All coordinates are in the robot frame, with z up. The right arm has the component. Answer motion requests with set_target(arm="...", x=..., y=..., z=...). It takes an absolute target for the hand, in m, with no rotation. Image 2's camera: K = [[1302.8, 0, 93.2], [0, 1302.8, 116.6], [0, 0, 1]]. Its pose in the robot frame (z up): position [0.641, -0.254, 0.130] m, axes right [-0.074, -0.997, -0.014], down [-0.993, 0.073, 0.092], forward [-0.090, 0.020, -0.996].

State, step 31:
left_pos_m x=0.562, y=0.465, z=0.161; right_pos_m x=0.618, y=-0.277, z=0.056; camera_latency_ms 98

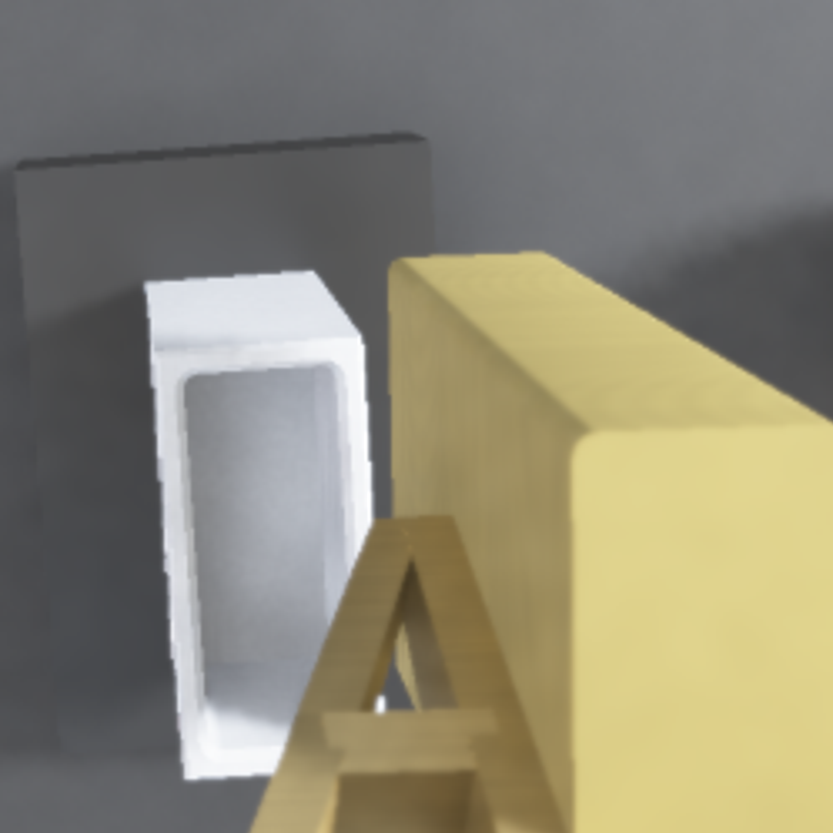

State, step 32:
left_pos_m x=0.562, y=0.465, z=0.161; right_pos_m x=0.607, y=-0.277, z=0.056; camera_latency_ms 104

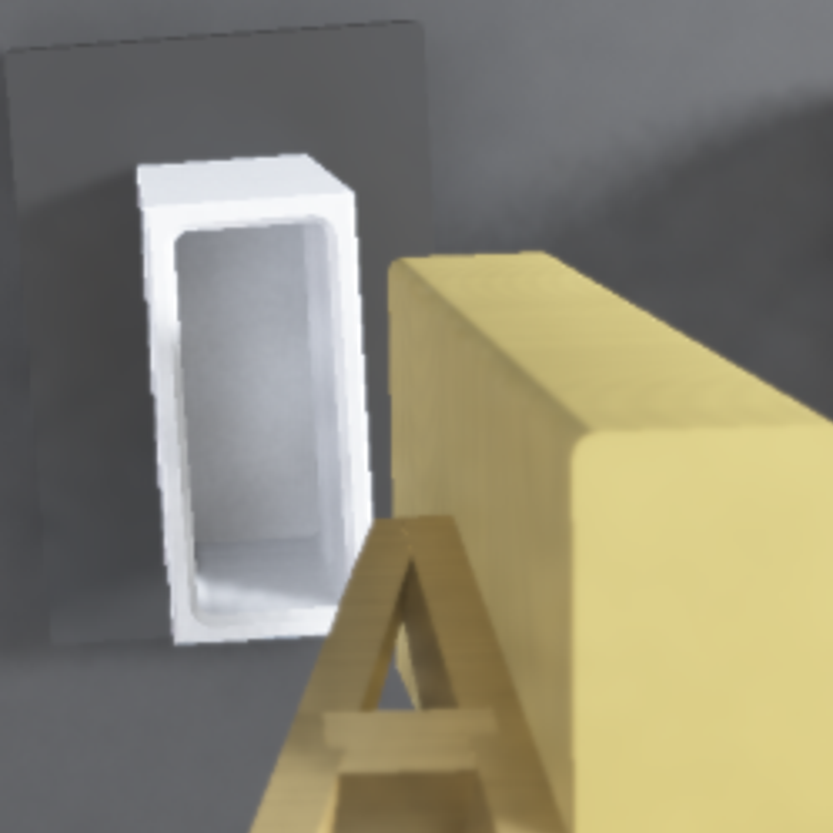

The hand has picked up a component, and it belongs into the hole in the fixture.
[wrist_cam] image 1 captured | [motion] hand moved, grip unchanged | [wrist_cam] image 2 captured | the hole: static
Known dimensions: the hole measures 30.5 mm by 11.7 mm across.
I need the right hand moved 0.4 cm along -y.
set_target(arm="right", x=0.607, y=-0.281, z=0.056)

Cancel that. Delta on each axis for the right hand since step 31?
x=-0.011, y=0.000, z=0.000
